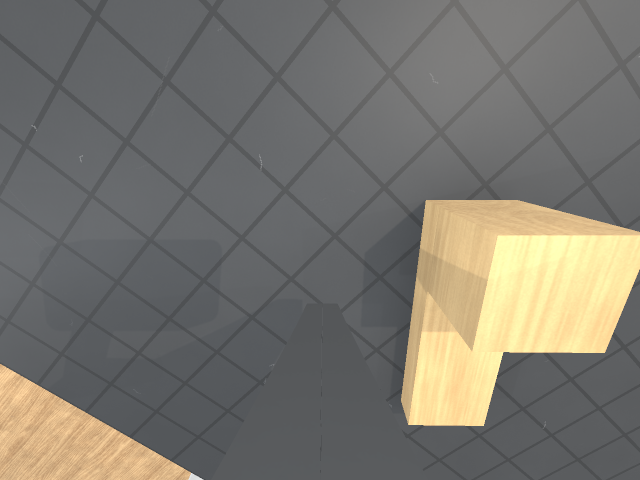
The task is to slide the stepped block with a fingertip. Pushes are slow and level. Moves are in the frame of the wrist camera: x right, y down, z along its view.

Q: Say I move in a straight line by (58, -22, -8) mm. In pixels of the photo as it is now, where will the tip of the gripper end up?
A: (466, 264)

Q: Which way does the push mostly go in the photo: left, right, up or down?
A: right

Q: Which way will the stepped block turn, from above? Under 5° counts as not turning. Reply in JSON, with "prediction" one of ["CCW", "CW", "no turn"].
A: {"prediction": "CW"}

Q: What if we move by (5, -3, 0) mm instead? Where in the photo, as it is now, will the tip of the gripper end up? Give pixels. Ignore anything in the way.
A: (333, 306)

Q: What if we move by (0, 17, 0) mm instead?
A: (322, 354)

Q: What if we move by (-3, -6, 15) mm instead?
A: (315, 293)

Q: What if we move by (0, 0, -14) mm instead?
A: (322, 324)

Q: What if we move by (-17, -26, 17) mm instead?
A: (288, 253)
